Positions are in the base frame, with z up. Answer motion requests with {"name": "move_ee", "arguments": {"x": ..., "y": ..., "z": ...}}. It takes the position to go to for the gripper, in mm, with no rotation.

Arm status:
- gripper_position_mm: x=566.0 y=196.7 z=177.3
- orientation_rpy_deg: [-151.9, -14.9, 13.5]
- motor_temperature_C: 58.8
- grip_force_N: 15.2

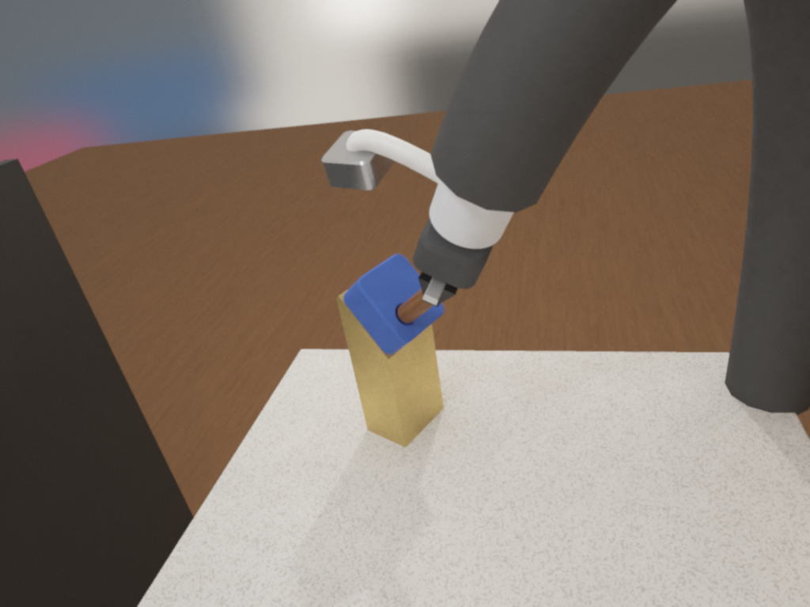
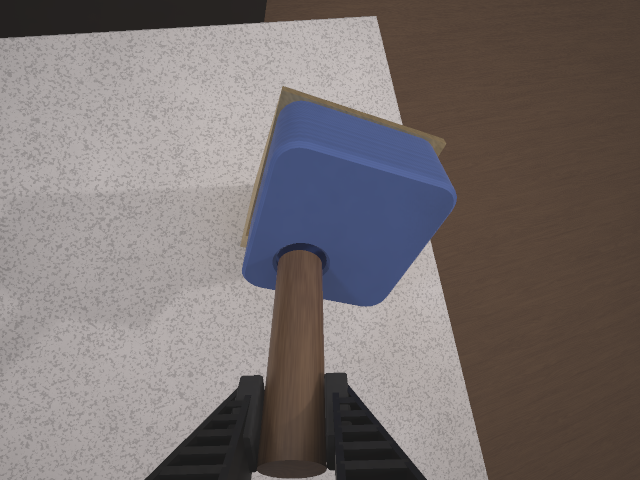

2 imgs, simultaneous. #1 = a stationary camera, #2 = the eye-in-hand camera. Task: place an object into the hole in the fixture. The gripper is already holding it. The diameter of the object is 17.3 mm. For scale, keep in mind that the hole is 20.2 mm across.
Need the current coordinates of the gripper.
x=566.0 y=196.7 z=177.3
